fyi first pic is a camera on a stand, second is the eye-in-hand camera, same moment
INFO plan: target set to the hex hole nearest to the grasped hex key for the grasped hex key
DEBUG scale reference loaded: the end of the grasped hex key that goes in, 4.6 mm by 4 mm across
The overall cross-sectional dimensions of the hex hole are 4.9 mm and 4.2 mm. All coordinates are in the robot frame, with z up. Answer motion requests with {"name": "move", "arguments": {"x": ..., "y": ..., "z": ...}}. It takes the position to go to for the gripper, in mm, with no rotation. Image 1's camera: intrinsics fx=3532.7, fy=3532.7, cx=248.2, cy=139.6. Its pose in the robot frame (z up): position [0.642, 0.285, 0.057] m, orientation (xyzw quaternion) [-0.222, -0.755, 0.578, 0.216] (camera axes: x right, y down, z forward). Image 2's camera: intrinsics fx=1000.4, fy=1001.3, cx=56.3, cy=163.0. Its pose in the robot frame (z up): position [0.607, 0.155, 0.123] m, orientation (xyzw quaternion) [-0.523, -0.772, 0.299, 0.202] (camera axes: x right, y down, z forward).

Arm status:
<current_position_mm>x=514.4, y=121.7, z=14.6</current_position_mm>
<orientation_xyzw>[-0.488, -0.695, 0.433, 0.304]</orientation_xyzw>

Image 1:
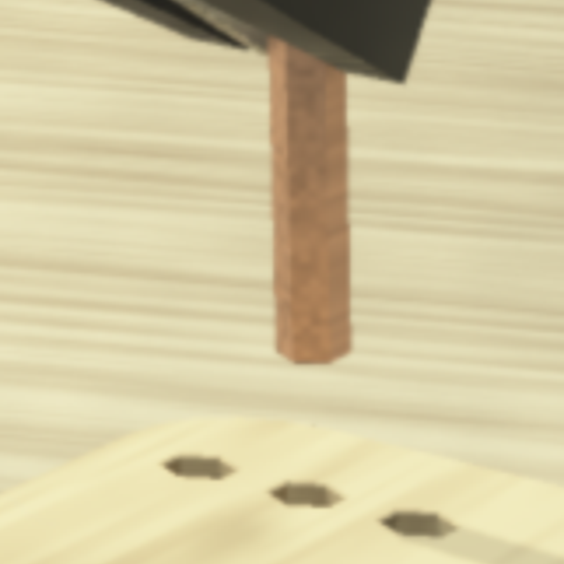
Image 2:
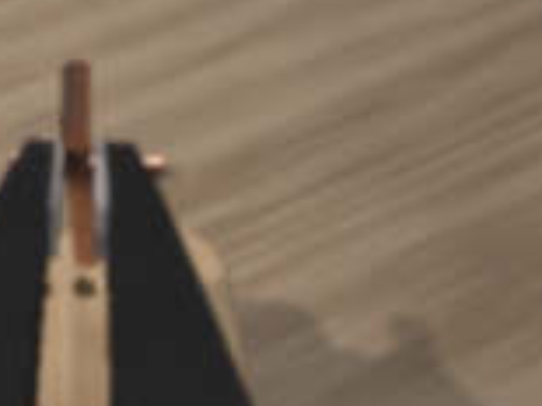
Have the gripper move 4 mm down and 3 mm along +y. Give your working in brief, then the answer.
Now at x=514.4, y=121.7, z=14.6
Move by x=0.0, y=3.0, z=-4.0
x: 514.4 + 0.0 = 514.4
y: 121.7 + 3.0 = 124.7
z: 14.6 - 4.0 = 10.6
Final answer: {"name": "move", "arguments": {"x": 514.4, "y": 124.7, "z": 10.6}}
